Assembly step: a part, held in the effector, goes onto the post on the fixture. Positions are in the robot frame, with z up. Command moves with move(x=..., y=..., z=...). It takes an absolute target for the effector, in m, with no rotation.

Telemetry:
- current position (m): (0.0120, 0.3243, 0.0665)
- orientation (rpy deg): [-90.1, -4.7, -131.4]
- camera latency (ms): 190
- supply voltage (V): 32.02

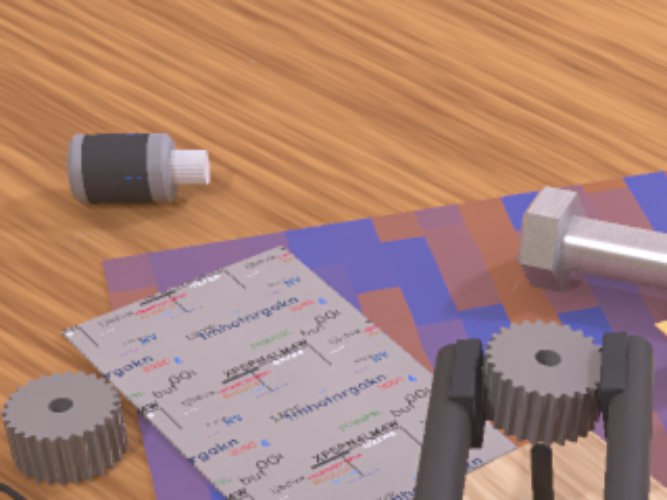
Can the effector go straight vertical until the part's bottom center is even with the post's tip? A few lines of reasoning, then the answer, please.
Now at (0.0120, 0.3243, 0.0665)
Move by (0.0000, 0.0000, -0.0148)
x: 0.0120 + 0.0000 = 0.0120
y: 0.3243 + 0.0000 = 0.3243
z: 0.0665 - 0.0148 = 0.0517
Answer: move(x=0.0120, y=0.3243, z=0.0517)

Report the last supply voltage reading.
32.02 V

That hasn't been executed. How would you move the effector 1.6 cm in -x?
move(x=-0.0040, y=0.3243, z=0.0665)
